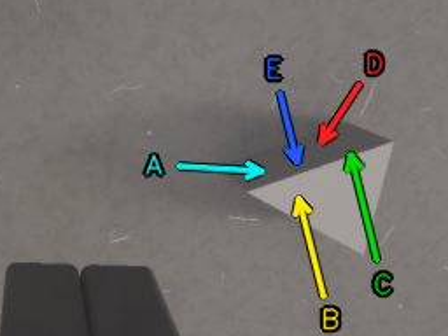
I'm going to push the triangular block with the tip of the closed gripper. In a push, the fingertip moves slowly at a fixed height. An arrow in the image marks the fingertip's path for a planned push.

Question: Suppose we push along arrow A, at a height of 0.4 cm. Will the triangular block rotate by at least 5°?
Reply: No.
